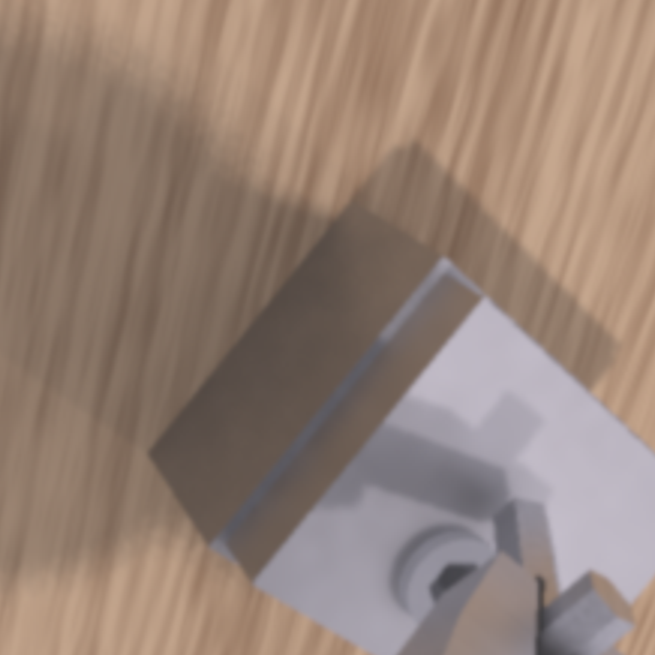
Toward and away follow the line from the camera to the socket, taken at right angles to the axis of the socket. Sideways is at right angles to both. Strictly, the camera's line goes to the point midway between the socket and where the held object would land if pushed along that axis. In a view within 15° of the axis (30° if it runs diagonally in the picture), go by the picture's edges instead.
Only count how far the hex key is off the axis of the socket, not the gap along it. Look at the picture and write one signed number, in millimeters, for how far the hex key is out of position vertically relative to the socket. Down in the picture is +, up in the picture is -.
-13 mm
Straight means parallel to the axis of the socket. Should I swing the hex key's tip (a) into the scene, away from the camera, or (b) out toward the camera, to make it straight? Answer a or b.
b
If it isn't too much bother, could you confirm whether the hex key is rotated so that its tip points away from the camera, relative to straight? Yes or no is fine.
Yes
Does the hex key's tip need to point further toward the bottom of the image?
Yes
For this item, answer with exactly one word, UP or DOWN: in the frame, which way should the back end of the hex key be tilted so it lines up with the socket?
UP
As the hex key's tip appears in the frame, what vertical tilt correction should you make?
Tip tilted down
